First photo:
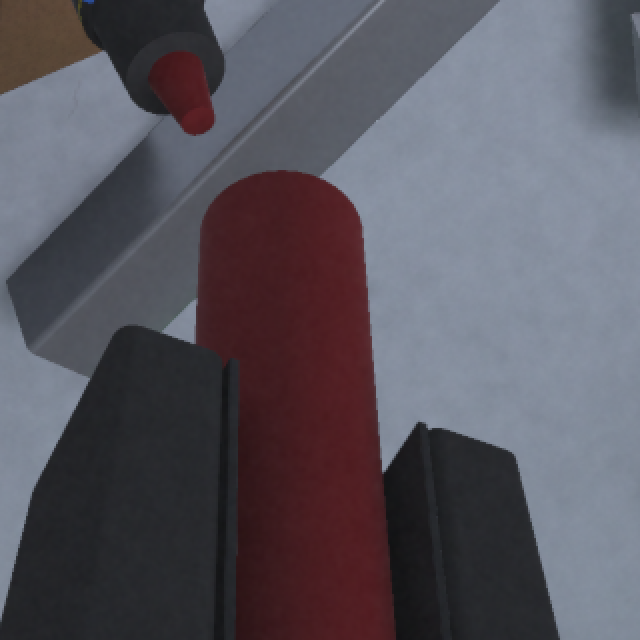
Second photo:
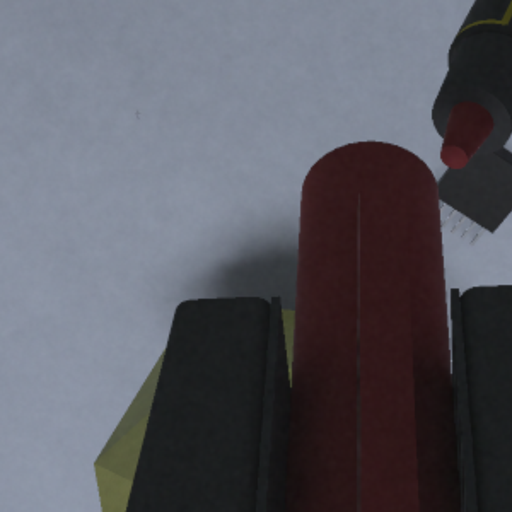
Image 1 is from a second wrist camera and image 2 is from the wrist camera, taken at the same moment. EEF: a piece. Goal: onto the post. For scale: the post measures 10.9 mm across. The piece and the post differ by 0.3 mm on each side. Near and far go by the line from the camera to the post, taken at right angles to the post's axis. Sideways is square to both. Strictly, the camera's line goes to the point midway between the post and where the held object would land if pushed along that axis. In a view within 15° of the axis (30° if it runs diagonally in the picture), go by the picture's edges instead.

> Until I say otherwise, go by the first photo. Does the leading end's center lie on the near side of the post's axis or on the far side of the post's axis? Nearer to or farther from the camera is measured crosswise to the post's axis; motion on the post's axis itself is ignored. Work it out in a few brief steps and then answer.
The first photo: leading end at (281, 236), post at (198, 121)
The second photo: leading end at (370, 195), post at (453, 157)
Let g be the gap along the axis, d the offset away from the first photo's camera, and s the offset to the right in the first photo
s ≈ 2.3 mm
In the first photo it looks 12.5 mm out along the axis: 0.66 g + 0.75 d - 0.01 s = 12.5
In the second photo it looks 7.6 mm out along the axis: 0.64 g - 0.32 d + 0.7 s = 7.6
Solving: g = 12.3 mm, d = 5.9 mm
So: Far side
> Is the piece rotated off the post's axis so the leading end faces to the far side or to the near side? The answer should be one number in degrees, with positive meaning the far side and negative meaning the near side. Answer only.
13
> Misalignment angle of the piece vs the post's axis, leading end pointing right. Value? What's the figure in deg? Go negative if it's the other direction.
15
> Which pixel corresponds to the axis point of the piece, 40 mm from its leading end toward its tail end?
(287, 563)
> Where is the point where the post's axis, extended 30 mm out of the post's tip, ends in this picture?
(304, 345)
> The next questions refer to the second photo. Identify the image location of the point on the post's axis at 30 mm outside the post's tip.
(367, 333)
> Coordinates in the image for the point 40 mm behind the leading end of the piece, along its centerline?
(372, 477)
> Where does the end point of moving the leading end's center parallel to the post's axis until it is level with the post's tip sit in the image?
(405, 131)
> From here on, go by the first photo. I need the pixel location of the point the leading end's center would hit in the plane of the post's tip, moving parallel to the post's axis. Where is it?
(240, 152)
